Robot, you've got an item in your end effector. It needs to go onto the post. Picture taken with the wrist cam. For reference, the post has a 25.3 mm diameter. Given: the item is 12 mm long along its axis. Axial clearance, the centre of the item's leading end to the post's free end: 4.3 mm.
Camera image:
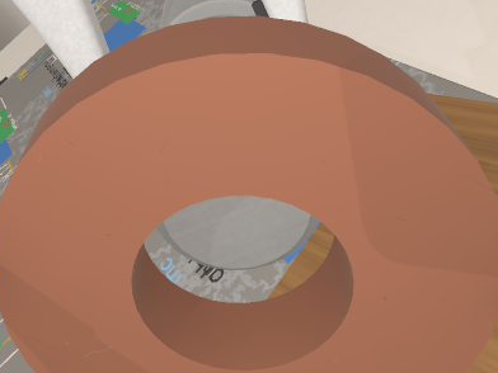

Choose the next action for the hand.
It's lined up and straight, so slide it straight on.
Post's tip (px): (235, 208)
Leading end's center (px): (236, 227)
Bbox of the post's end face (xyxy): [161, 143, 311, 268]
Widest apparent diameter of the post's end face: 150 px
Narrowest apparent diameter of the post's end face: 124 px
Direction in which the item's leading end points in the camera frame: [0.07, -0.39, 0.92]
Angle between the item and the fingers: 0 degrees
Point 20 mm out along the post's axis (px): (242, 310)
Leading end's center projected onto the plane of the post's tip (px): (235, 208)
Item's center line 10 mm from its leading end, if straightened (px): (240, 276)
